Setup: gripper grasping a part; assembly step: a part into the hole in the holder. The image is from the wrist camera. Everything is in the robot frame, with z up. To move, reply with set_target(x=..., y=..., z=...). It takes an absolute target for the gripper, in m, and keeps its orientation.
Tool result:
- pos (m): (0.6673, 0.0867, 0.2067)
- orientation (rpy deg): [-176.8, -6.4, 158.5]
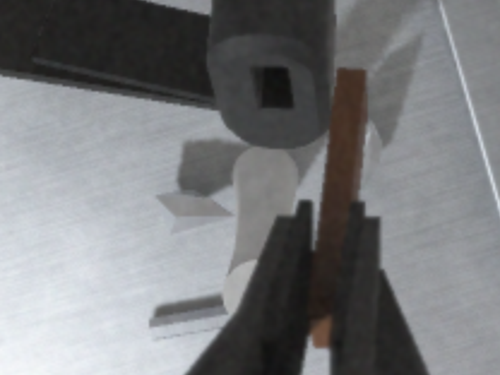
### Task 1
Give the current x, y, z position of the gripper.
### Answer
(0.6673, 0.0867, 0.2067)
